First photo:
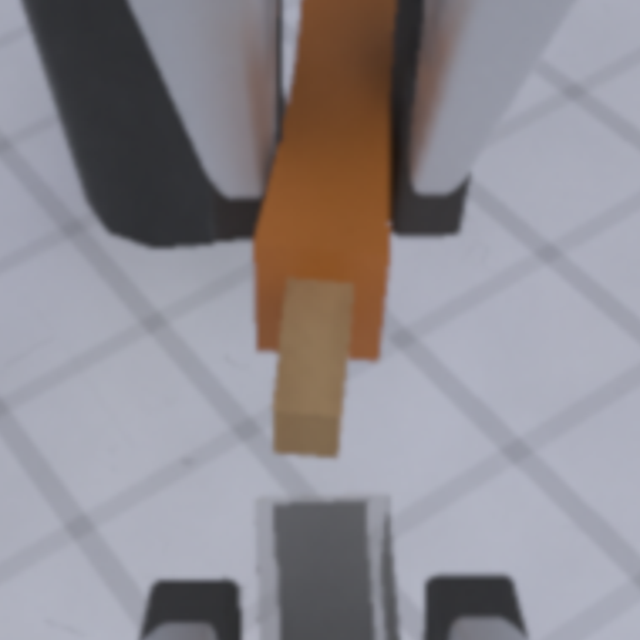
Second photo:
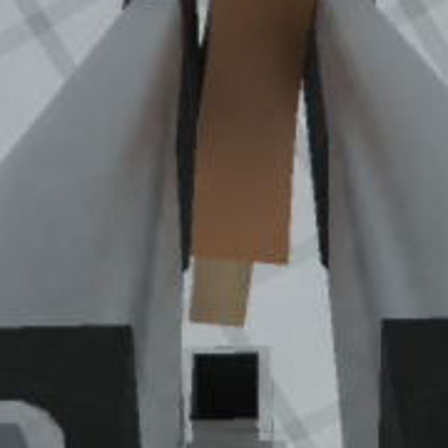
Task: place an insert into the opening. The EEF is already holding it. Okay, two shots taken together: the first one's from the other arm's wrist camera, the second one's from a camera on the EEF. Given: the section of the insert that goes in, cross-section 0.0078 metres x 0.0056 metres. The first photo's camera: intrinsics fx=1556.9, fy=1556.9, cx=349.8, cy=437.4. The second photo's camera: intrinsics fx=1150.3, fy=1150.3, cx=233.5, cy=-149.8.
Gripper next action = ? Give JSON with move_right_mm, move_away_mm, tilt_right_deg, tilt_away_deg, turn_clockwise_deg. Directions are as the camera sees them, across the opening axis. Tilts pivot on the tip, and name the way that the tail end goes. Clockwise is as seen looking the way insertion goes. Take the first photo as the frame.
{"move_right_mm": 0.7, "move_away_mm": -1.7, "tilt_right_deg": -8, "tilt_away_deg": 3, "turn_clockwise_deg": 0}
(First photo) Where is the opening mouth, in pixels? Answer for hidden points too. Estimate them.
(319, 530)
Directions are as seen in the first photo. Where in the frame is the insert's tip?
(305, 435)
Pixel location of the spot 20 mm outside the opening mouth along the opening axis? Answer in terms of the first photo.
(307, 317)
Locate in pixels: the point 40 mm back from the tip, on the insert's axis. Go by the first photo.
(346, 54)
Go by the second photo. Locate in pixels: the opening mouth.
(225, 385)
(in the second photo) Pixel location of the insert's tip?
(216, 298)
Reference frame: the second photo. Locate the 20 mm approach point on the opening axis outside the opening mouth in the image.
(219, 222)
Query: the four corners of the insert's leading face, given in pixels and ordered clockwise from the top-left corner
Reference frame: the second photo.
(191, 268), (243, 273), (243, 329), (188, 324)
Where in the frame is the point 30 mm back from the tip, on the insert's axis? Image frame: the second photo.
(251, 48)
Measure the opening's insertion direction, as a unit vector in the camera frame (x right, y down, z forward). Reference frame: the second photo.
[0.03, 0.95, 0.31]
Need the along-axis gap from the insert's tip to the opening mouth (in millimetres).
9.6 mm
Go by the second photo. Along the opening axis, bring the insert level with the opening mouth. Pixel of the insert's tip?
(219, 372)
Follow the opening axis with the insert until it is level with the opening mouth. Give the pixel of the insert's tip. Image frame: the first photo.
(311, 541)
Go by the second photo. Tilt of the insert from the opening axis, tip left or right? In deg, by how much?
left, 8°
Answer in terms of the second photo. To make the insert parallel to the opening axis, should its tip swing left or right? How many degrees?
right, 8°
